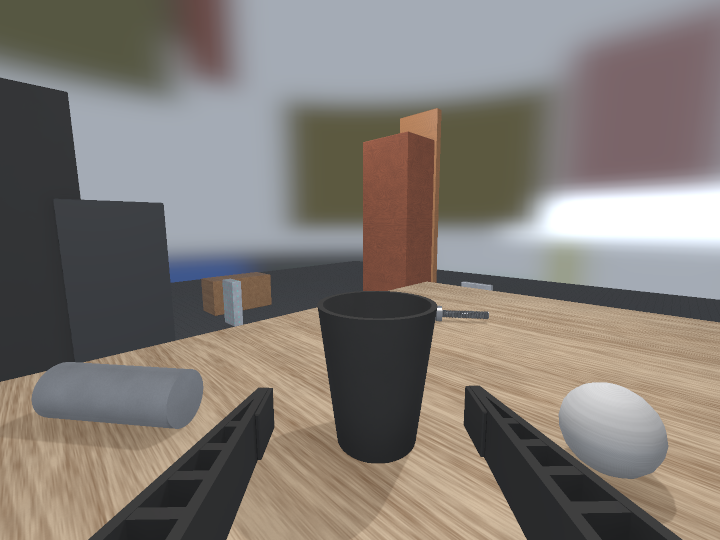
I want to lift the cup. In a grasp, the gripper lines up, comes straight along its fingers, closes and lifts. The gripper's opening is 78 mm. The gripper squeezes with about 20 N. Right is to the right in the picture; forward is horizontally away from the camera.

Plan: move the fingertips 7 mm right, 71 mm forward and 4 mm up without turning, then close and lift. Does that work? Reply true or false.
true

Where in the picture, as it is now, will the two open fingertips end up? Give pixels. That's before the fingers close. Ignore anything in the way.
(314, 337) and (439, 336)

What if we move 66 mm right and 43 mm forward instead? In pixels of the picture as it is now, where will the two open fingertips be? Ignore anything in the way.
(416, 361) and (560, 360)

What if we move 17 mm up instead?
(272, 367) and (465, 365)

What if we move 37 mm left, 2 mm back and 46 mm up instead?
(171, 299) and (374, 297)

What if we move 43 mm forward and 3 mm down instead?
(294, 368) and (438, 367)

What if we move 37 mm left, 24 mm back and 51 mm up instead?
(130, 298) and (378, 296)

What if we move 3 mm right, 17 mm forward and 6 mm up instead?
(290, 374) and (459, 373)

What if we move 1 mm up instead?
(273, 405) and (464, 403)
